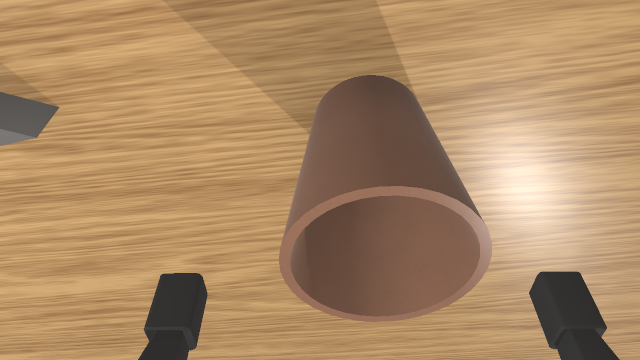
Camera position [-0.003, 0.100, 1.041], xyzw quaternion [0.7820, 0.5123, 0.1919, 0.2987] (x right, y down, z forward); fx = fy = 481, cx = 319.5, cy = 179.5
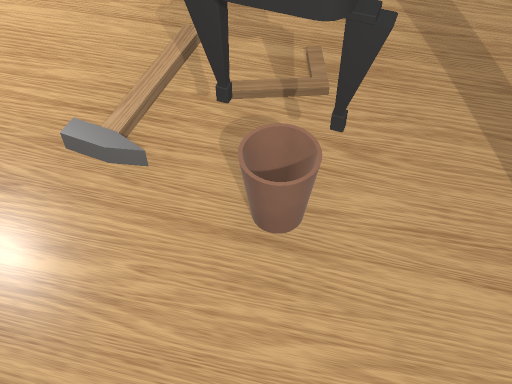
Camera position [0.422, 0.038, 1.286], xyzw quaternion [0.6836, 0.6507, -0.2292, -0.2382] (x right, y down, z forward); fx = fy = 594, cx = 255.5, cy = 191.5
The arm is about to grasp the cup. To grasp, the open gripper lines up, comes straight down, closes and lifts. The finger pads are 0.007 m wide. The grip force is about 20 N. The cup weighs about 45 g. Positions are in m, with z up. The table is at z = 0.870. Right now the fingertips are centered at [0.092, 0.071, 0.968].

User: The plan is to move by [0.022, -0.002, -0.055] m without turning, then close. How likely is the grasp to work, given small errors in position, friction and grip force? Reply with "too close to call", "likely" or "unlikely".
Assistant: likely

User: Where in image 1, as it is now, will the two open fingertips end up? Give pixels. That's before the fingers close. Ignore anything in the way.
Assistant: [260, 192] and [483, 191]

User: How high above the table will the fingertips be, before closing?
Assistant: 0.043 m
